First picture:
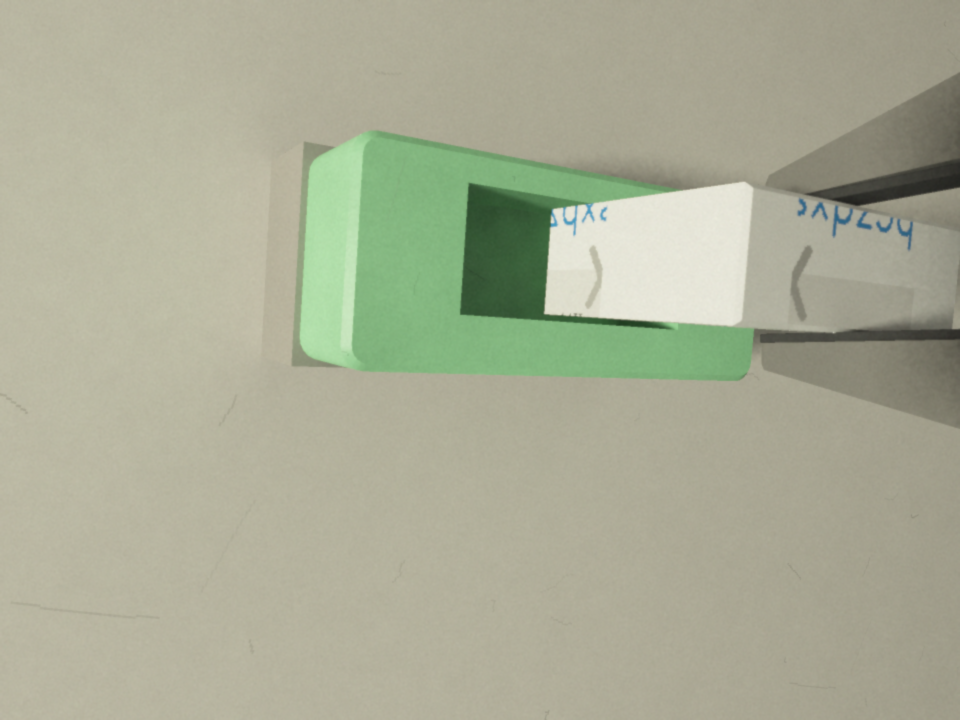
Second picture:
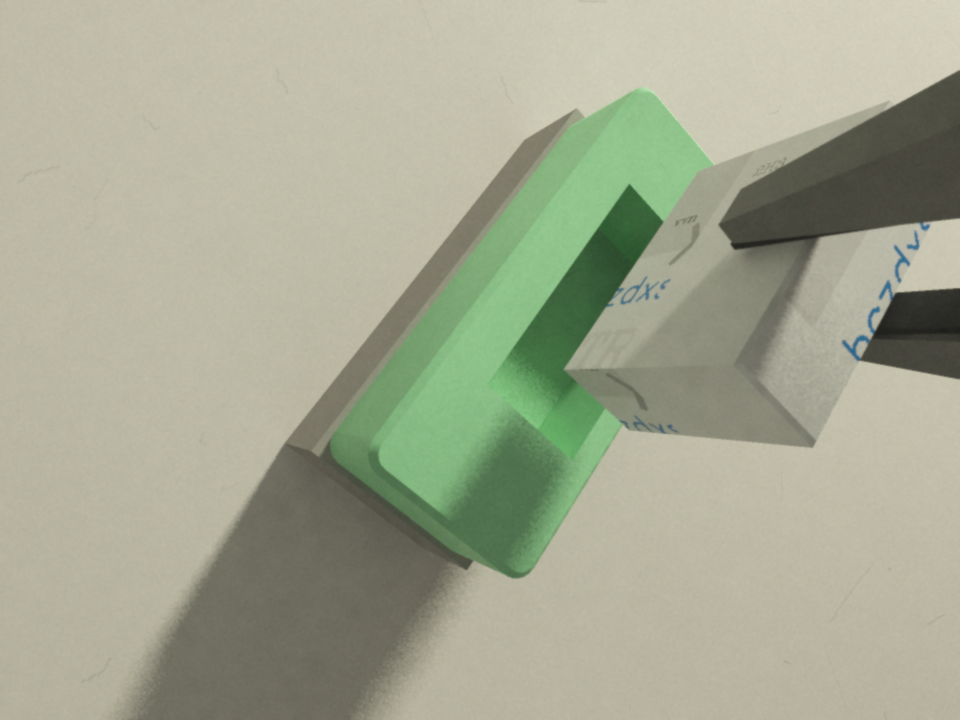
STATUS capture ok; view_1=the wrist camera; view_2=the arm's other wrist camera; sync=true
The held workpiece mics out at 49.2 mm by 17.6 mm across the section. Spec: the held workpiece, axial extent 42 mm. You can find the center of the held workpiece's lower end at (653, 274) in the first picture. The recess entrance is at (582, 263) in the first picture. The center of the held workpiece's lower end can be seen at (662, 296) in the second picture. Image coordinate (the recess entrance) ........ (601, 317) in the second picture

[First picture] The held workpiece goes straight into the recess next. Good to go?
Yes. It's lined up and straight, so slide it straight in.
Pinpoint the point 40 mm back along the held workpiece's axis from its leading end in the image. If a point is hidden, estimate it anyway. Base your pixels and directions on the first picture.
(852, 271)
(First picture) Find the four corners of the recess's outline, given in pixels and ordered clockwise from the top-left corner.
(468, 182), (686, 219), (677, 330), (459, 314)
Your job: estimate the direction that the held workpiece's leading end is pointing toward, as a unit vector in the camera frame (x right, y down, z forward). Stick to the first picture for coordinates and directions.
[-0.51, -0.08, 0.86]
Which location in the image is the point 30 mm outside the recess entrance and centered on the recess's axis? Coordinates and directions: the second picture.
(699, 303)
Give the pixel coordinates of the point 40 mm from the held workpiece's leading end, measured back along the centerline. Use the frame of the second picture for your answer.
(846, 267)
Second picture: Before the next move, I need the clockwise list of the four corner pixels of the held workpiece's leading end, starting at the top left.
(696, 177), (746, 233), (626, 424), (566, 369)
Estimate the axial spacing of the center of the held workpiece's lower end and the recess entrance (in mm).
22 mm
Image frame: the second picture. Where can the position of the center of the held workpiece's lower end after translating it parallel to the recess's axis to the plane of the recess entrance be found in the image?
(593, 308)
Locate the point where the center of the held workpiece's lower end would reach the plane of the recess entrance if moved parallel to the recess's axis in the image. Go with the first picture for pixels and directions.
(581, 276)
